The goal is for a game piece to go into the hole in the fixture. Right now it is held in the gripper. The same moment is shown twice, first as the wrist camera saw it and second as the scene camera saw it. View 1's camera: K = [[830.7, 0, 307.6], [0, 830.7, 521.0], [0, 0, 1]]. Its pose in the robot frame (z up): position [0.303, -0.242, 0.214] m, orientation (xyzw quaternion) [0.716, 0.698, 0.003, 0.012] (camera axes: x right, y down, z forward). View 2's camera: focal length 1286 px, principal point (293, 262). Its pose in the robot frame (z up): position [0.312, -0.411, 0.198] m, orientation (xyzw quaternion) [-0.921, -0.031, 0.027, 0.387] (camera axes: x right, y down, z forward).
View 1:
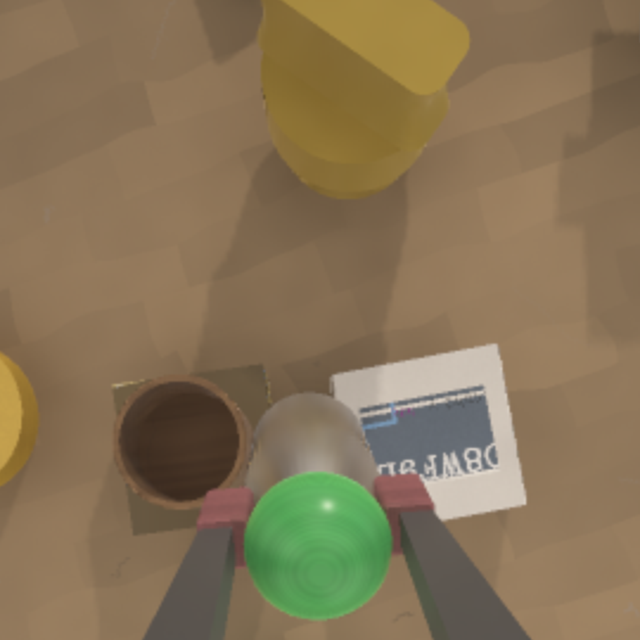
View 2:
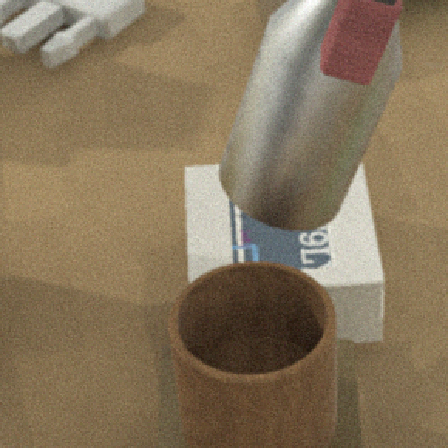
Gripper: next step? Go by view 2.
Tilt the game piece's tail end 18° left, pivoting on its leading end. Shift the game piece 5.9 mm left and 25.7 mm to the near side. Then guide it straight in.
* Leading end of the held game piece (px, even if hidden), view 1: (309, 448)
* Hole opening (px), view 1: (179, 441)
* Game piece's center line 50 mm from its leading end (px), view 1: (317, 538)
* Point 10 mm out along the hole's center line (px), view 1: (170, 437)
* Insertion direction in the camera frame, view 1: [0.01, -0.02, 1.00]
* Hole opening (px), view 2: (252, 317)
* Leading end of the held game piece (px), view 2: (280, 187)
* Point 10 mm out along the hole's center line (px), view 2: (249, 274)
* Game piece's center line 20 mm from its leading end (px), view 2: (314, 98)
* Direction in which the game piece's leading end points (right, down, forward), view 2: [-0.29, 0.69, 0.67]
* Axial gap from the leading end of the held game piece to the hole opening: 5.2 mm
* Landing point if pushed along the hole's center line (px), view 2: (281, 209)
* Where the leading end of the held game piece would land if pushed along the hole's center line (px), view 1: (309, 450)
